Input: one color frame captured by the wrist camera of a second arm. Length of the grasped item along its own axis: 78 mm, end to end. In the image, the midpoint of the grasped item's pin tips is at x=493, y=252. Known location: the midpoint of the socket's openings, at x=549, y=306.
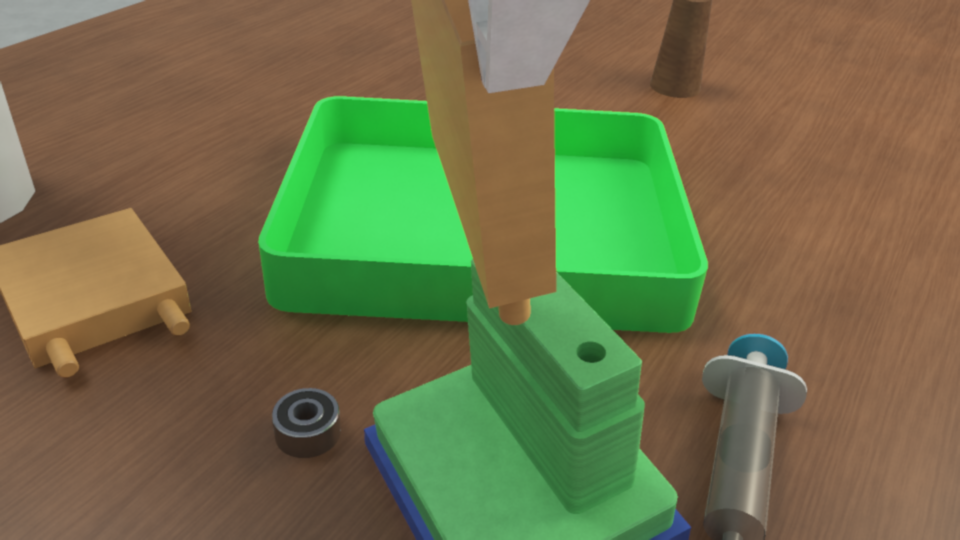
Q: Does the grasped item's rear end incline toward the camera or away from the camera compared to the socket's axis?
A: toward
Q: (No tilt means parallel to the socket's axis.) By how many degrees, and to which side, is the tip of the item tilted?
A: 2° to the right
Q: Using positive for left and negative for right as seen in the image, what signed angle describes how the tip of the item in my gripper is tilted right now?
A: -2°
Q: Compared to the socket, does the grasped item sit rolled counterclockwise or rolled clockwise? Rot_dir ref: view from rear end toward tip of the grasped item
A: clockwise
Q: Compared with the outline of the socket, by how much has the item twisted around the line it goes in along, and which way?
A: Clockwise, 14°.
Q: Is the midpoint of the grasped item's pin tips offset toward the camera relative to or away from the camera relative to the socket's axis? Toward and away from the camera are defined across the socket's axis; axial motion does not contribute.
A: toward
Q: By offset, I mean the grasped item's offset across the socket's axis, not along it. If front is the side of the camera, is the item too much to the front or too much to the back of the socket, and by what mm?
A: Too much to the front, 8 mm.
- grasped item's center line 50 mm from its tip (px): x=476, y=82
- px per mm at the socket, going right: 3.7
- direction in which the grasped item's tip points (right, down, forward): [0.08, 0.66, 0.75]
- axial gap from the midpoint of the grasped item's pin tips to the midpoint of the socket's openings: 25 mm
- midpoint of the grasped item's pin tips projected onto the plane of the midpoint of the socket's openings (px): x=496, y=326
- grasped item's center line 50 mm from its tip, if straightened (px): x=484, y=61
